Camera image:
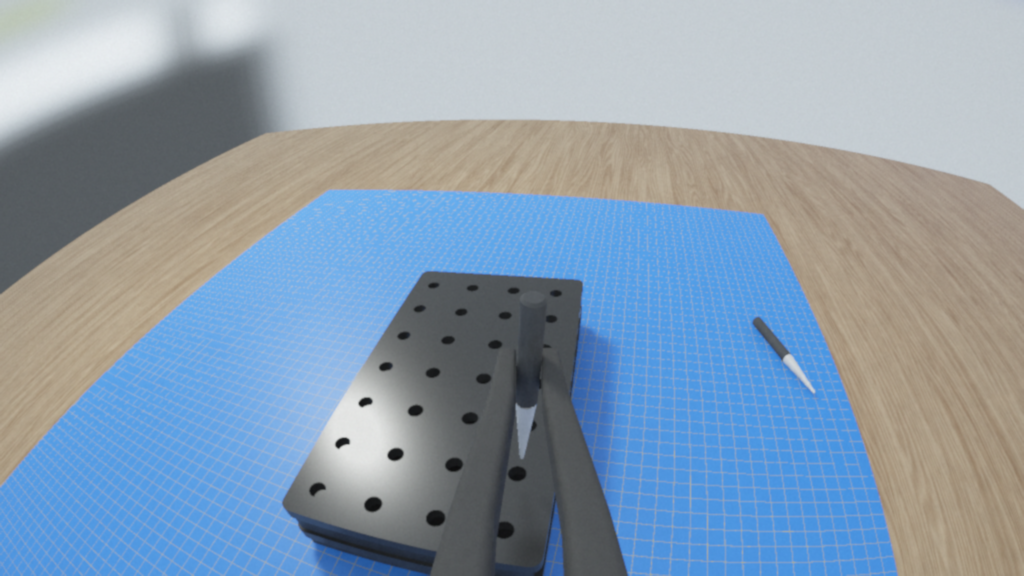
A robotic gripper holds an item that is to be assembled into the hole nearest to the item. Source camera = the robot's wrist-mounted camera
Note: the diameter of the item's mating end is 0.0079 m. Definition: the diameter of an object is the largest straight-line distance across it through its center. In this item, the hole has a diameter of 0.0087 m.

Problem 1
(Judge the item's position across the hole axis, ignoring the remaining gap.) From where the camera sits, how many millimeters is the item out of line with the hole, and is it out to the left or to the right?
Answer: 2.5 mm, to the right
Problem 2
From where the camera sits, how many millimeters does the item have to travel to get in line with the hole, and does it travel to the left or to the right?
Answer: 2.5 mm, to the left
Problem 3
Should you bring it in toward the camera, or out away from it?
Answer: Out away from it
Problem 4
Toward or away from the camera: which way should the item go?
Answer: Away from the camera
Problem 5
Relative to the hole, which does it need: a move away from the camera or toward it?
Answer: away
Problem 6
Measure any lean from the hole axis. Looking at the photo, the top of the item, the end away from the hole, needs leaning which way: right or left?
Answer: left
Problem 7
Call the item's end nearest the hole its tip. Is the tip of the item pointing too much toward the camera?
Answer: No
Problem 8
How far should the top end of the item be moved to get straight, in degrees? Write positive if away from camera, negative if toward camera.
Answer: +3°
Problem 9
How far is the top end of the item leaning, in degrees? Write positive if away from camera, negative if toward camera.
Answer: -3°
